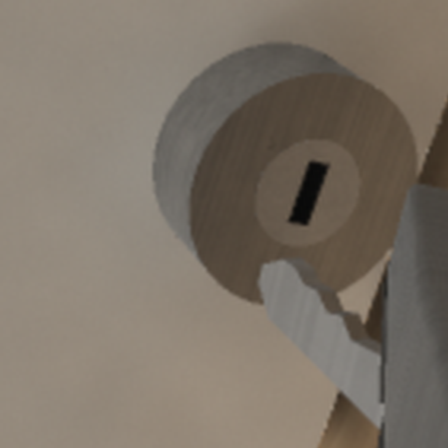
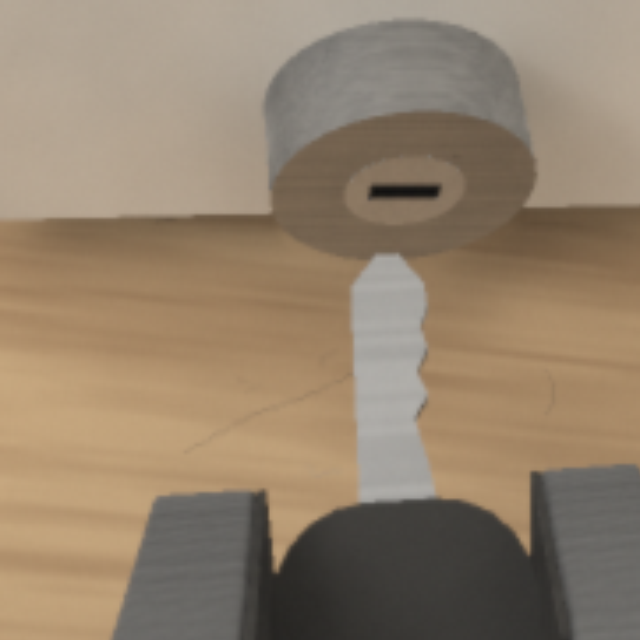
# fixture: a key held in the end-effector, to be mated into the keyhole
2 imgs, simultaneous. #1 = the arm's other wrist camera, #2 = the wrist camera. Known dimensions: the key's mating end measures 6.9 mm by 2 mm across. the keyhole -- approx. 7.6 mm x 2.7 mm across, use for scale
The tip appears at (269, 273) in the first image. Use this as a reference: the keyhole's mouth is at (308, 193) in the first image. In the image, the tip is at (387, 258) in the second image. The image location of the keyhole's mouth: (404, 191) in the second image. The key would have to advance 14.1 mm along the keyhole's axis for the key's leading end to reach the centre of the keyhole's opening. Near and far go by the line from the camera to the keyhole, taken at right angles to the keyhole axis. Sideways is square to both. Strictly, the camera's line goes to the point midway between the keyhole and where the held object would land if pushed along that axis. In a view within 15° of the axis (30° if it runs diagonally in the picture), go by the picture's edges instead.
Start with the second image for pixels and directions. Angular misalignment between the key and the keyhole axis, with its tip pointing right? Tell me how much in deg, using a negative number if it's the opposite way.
4

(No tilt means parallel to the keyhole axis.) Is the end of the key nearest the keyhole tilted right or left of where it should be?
right

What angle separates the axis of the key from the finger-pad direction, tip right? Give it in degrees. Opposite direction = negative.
0

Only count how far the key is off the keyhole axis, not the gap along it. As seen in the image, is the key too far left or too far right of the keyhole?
Too far left

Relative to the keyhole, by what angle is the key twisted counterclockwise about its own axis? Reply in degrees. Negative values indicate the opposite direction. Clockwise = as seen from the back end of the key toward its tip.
9

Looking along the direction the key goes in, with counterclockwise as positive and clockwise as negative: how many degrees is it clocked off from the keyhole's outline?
9°

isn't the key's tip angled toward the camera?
yes

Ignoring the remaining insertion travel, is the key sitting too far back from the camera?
No.

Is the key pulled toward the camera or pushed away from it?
pulled
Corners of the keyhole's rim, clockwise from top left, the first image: (309, 159), (330, 164), (307, 226), (287, 222)
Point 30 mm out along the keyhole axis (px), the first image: (444, 313)
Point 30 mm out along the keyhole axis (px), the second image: (442, 458)
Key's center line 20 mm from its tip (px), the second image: (398, 470)
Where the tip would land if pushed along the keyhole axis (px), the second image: (371, 137)
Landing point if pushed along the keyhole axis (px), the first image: (217, 218)

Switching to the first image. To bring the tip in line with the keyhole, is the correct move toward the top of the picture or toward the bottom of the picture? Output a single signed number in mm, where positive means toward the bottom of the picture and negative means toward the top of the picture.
-8.9

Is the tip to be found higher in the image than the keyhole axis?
No
